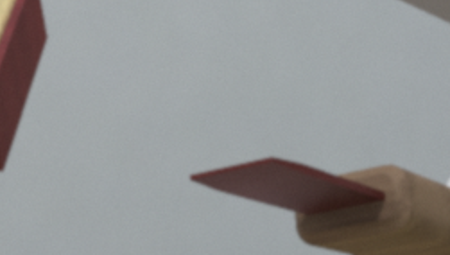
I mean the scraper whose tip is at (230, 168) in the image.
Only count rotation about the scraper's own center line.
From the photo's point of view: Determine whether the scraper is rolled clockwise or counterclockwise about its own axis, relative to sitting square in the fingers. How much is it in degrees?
Counterclockwise, 17 degrees
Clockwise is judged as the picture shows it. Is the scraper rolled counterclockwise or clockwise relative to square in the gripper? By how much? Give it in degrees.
Counterclockwise, 17 degrees
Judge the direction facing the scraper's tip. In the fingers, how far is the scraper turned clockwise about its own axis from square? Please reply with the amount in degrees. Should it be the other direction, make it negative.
-17
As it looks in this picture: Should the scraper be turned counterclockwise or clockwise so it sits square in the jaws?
Clockwise
